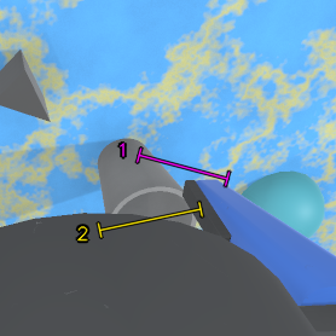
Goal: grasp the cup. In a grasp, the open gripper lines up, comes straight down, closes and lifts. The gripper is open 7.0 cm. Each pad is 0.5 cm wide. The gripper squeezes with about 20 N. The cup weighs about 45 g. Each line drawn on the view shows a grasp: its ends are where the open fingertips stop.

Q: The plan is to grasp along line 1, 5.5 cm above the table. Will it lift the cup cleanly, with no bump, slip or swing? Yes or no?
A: No
